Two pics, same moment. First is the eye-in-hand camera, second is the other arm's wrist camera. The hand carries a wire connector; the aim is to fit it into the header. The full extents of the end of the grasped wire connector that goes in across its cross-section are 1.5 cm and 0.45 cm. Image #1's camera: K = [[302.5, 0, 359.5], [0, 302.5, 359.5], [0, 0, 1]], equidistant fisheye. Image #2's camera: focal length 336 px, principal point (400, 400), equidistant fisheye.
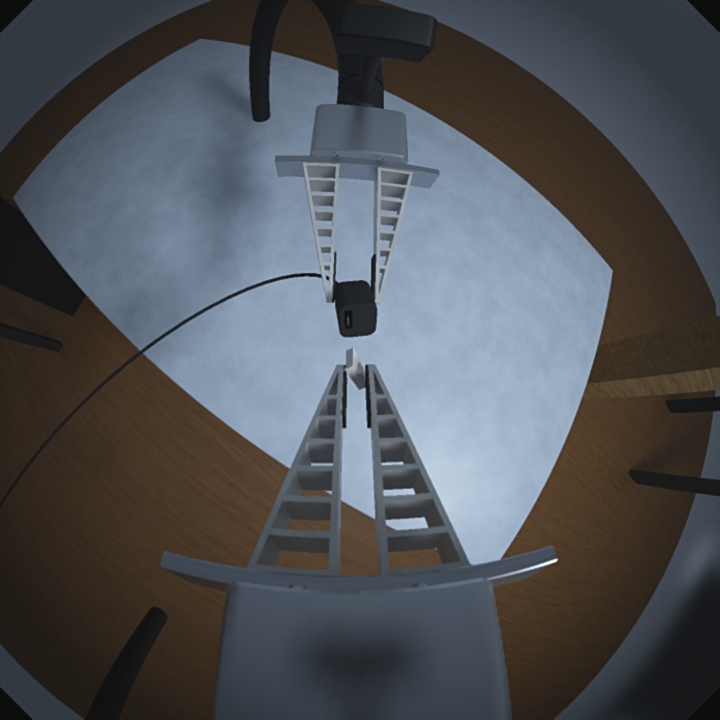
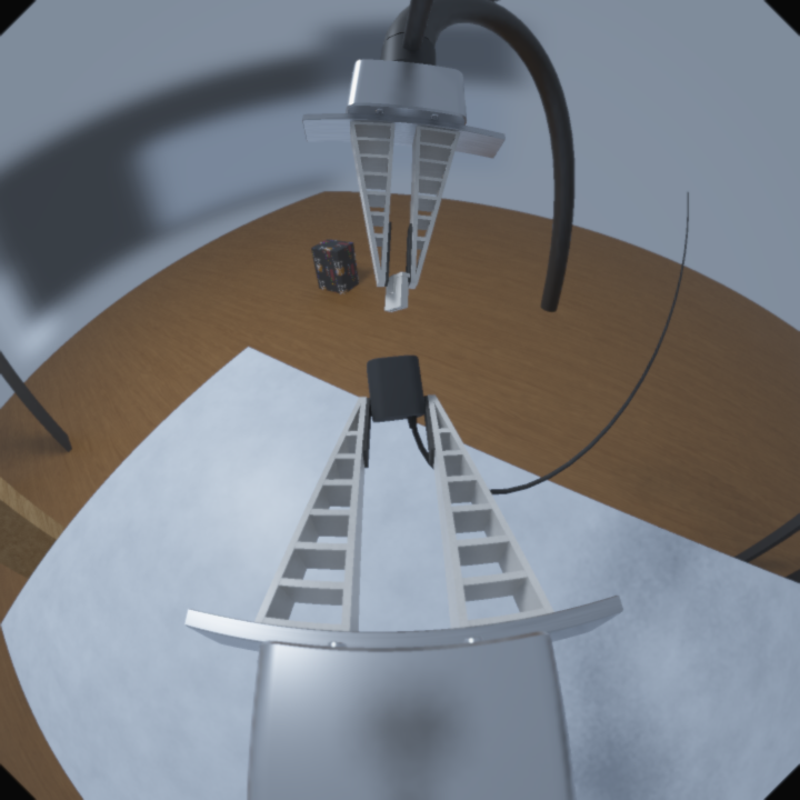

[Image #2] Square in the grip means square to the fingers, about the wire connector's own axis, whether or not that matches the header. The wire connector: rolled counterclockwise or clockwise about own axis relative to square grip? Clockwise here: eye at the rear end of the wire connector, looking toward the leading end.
Counterclockwise

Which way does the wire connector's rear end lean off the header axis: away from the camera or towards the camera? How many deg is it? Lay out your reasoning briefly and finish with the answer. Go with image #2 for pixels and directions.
Leading end at (396, 309)
10 mm back along its center line: (396, 291)
If it were straight, that would be at (393, 292)
The difference has a component of 1.4 px towards the camera
At about 0.79 px/mm, that's 1.4 / 0.79 = 1.8 mm
Its rear end leans asin(1.8 / 10) = 10° that way, so its leading end points away from the camera
Final answer: 10° towards

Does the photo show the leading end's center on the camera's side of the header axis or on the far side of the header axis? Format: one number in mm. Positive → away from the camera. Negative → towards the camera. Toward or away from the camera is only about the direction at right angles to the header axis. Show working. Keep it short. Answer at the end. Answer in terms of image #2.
Image #2: leading end at (396, 309), header at (404, 360)
Image #1: leading end at (355, 357), header at (348, 319)
Let g be the gap along the axis, d the offset away from image #2's camera, and s the offset to the right in image #2
s ≈ -0.7 mm
In image #2 it looks 28.1 mm out along the axis: 0.97 g - 0.24 d = 28.1
In image #1 it looks 22.7 mm out along the axis: 0.66 g + 0.72 d - 0.22 s = 22.7
Solving: g = 29.9 mm, d = 3.9 mm
Final answer: 3.9

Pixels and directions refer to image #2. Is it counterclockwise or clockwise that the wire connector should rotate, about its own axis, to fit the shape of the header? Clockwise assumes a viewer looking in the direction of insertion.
Clockwise

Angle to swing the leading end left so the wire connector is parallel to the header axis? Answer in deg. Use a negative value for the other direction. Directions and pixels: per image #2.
-10

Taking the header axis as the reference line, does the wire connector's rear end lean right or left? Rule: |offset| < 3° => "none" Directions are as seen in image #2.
Right
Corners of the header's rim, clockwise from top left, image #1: (344, 310), (352, 310), (352, 328), (344, 329)
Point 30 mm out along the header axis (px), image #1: (355, 353)
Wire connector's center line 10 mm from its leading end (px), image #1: (355, 368)
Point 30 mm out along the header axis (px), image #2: (396, 306)
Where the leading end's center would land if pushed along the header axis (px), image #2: (403, 363)
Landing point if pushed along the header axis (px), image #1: (348, 324)

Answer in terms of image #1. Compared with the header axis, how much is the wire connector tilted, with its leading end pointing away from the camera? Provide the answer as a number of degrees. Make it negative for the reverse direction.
12

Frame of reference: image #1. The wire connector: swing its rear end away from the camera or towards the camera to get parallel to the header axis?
Away

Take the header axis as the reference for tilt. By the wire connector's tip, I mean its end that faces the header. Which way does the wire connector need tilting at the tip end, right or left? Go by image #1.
Left

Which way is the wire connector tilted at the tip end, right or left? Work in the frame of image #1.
Right

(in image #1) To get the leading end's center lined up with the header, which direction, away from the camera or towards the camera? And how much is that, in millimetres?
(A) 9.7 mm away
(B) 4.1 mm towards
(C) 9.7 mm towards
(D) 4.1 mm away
B
